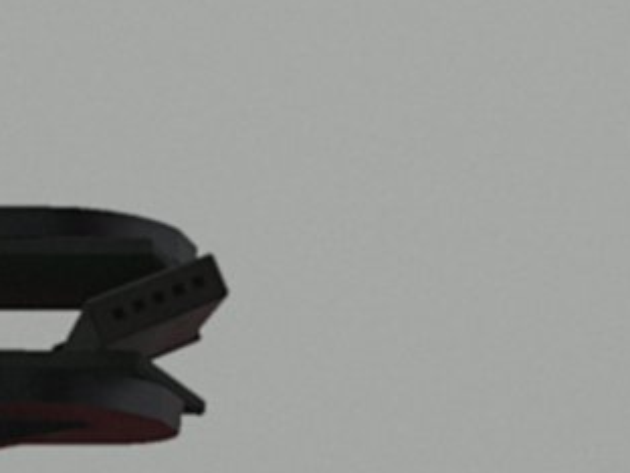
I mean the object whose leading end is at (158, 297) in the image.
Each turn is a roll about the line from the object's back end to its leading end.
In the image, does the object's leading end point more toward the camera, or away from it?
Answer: Toward
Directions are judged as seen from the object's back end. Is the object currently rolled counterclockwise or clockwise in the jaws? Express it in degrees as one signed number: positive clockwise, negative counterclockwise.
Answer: +28
